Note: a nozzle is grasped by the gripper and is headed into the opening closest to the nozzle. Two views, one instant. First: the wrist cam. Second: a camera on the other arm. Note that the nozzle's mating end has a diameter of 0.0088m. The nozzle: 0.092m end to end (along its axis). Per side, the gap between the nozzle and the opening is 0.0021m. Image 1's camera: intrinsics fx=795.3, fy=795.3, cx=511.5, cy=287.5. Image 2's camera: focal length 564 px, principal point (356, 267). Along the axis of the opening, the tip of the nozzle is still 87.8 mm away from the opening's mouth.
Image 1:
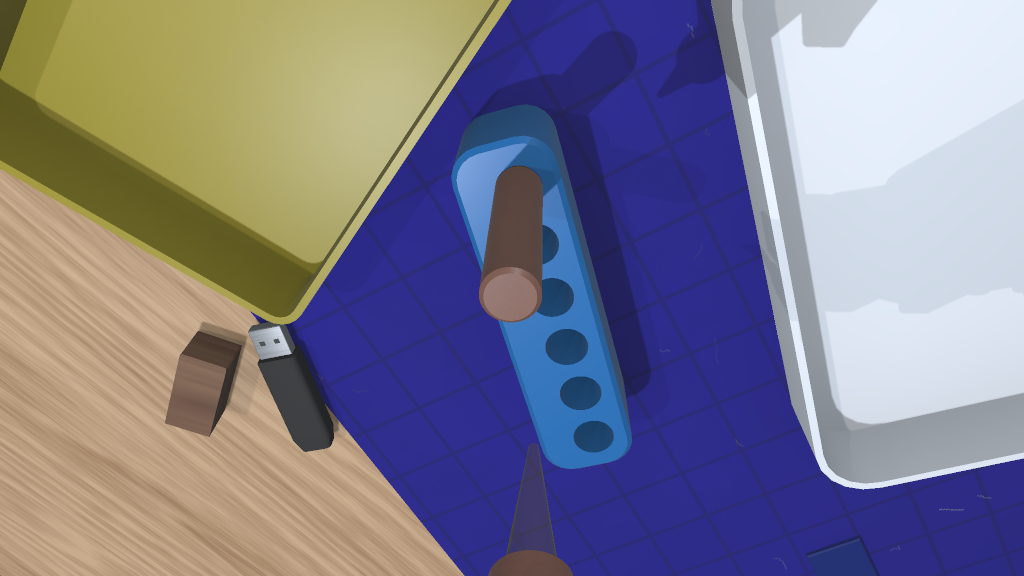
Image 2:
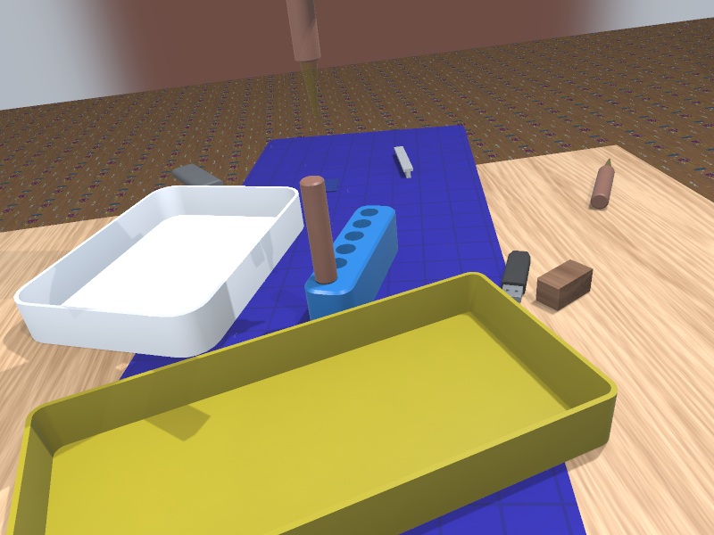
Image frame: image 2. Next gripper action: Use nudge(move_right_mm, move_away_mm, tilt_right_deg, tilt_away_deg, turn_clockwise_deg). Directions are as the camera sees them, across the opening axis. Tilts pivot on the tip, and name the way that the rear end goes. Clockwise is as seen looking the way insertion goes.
nudge(0.2, -0.5, 0, 0, 0)
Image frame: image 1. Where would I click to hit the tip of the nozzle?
(533, 446)
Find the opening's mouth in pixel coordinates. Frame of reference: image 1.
(536, 244)
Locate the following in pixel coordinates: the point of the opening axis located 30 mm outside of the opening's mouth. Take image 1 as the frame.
(534, 295)
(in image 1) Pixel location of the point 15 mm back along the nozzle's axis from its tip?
(532, 503)
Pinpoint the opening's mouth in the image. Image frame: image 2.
(336, 263)
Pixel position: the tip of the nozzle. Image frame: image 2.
(316, 120)
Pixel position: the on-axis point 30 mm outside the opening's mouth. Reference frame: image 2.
(330, 218)
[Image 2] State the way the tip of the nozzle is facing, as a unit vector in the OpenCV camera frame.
[0.10, 0.86, 0.51]
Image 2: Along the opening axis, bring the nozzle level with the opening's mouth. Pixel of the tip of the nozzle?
(336, 262)
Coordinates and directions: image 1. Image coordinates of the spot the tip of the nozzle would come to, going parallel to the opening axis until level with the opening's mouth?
(537, 245)
